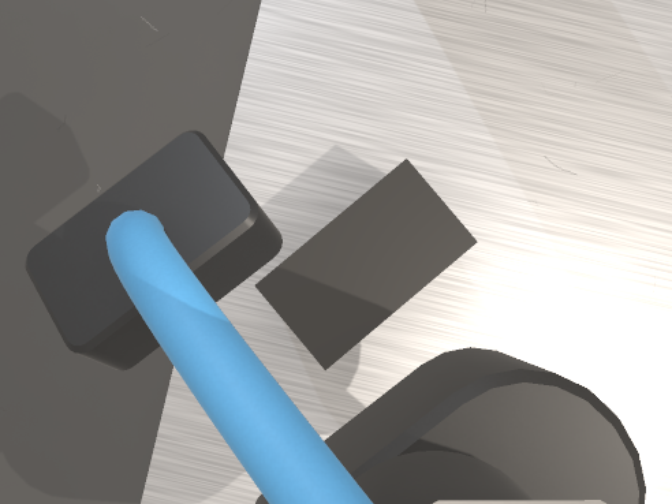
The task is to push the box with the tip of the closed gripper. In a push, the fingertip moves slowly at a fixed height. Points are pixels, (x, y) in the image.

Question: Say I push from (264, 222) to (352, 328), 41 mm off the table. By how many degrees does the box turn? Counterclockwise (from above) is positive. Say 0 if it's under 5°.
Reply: 44

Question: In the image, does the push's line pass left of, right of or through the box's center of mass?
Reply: Left of it

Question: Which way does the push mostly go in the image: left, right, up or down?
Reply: down
